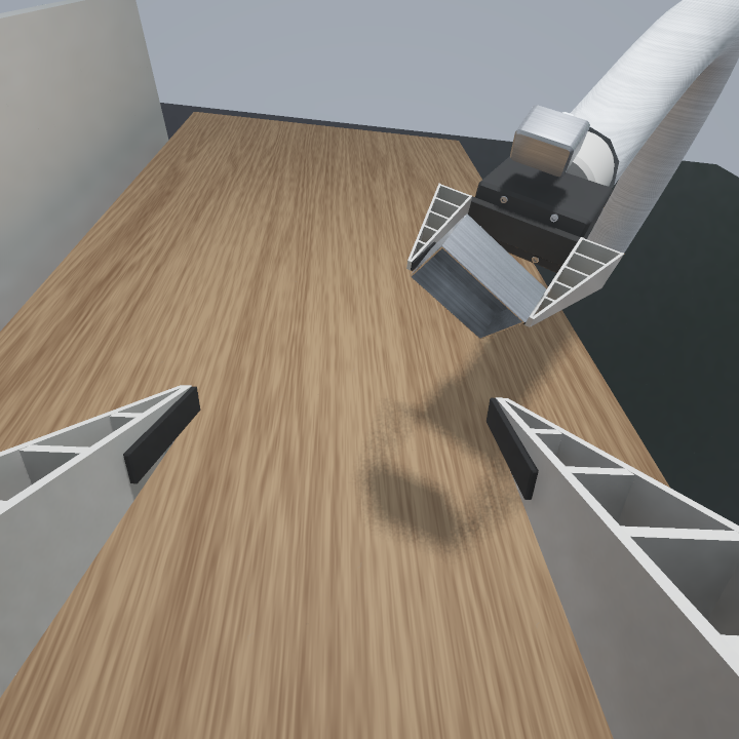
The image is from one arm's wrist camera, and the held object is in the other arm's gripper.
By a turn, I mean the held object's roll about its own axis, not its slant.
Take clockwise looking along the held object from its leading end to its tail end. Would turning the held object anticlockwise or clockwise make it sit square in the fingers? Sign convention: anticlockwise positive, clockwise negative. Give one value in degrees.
29
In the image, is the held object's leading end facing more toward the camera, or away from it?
toward
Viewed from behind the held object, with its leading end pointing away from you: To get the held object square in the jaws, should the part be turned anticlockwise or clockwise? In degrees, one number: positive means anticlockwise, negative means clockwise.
-29
